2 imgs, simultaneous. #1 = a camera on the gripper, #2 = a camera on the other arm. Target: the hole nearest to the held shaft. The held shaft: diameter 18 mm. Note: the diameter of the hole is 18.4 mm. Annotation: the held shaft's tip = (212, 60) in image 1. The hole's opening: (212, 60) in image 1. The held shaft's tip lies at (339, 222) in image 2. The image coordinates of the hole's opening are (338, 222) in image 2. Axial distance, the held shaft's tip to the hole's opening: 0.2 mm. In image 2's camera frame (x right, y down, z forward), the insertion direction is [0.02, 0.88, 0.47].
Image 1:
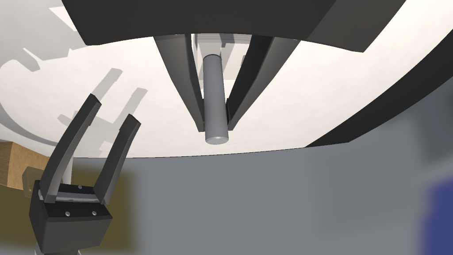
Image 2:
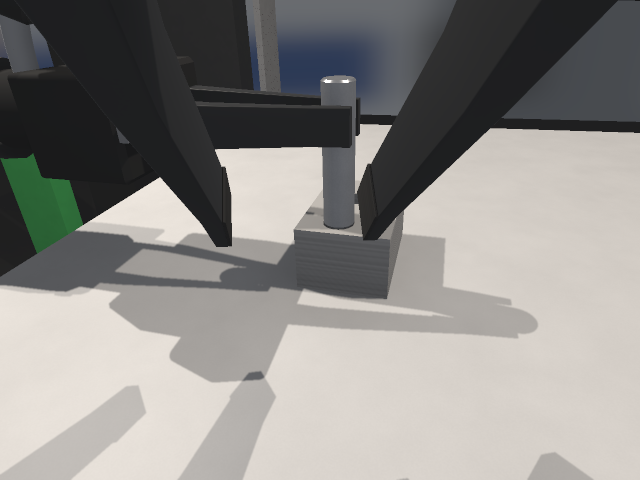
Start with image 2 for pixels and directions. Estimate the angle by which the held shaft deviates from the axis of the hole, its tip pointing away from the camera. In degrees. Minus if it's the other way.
0
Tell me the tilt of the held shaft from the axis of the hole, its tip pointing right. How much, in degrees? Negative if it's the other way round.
0
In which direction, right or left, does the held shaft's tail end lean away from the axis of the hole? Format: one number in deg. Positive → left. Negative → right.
0
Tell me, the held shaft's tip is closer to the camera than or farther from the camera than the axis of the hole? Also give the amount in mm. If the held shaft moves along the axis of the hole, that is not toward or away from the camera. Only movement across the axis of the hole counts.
0.0 mm
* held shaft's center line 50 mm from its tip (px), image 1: (214, 105)
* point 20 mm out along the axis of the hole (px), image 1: (213, 76)
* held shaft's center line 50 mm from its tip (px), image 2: (338, 138)
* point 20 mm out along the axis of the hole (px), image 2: (338, 191)
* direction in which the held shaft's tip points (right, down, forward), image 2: [0.02, 0.88, 0.47]
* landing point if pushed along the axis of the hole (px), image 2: (339, 222)
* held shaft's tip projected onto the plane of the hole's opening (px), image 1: (212, 60)
